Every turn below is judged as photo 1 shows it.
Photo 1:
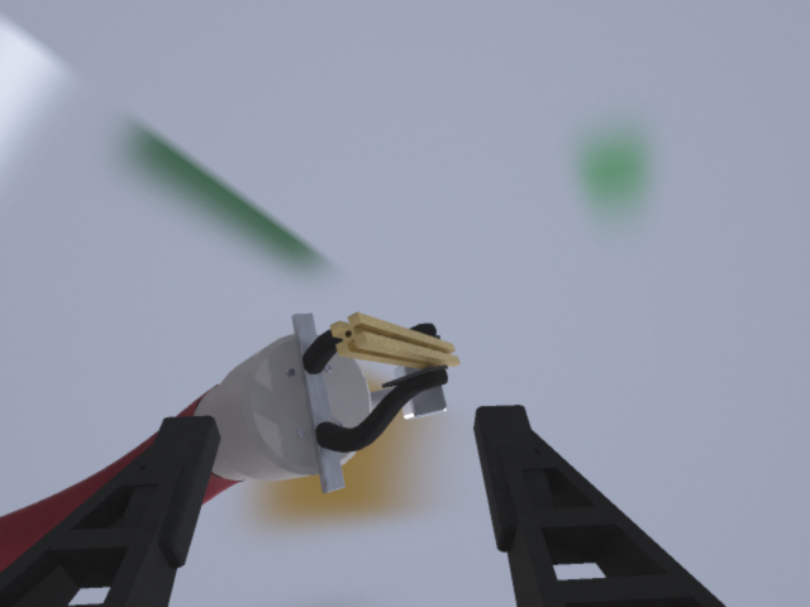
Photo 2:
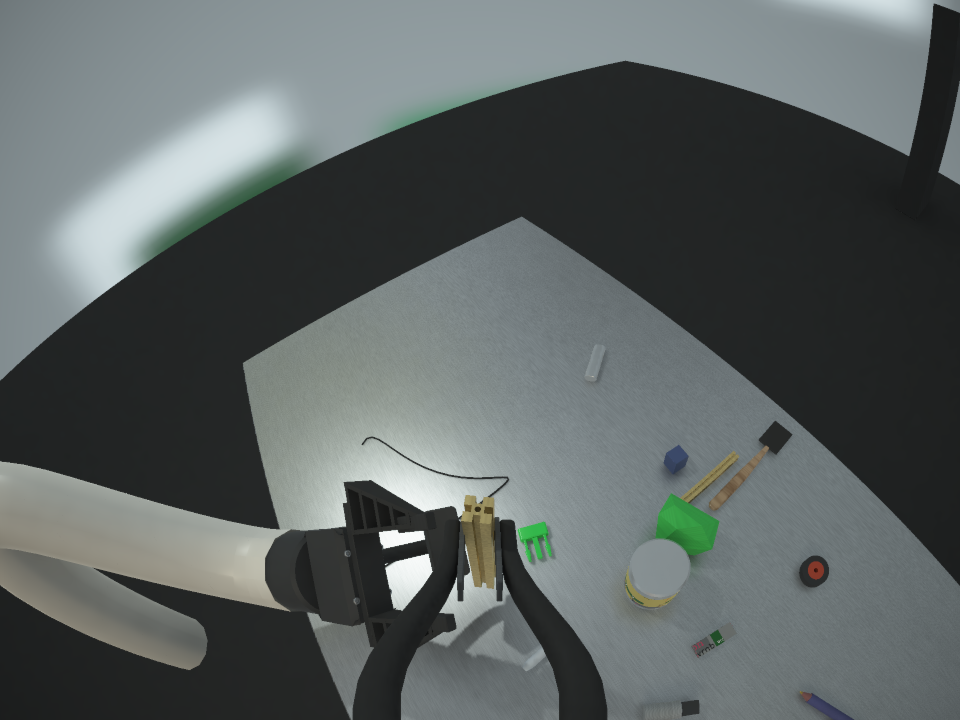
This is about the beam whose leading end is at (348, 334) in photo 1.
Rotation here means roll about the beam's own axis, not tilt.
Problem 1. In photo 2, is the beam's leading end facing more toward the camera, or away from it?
Away
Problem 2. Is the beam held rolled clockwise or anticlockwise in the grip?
Anticlockwise
